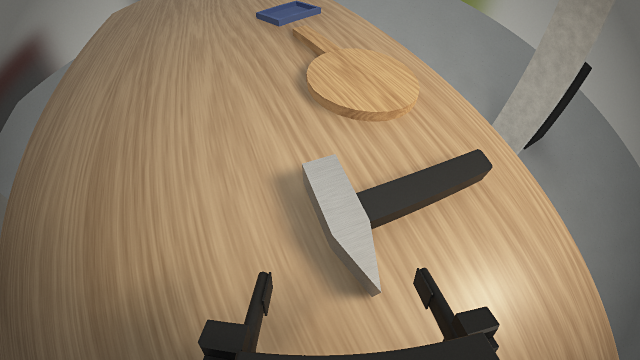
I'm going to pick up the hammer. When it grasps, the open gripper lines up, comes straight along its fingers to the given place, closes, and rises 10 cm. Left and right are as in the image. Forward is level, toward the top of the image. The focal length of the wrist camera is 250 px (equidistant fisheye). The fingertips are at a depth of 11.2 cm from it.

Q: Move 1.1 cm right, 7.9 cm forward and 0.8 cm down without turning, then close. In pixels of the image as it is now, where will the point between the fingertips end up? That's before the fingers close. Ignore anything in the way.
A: (355, 156)

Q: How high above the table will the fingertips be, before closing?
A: 5.5 cm

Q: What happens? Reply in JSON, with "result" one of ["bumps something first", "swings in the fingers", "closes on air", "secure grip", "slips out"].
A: {"result": "closes on air"}

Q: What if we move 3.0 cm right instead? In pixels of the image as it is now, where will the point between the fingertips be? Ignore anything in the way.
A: (406, 276)

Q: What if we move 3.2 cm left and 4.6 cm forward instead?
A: (284, 195)

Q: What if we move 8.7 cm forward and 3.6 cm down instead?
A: (335, 171)

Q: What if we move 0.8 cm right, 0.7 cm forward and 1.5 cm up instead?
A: (366, 257)

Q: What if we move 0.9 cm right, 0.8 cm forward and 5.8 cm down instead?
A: (348, 282)

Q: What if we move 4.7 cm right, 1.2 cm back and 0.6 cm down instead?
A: (433, 297)

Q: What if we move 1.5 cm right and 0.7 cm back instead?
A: (376, 292)

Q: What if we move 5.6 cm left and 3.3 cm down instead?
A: (247, 286)
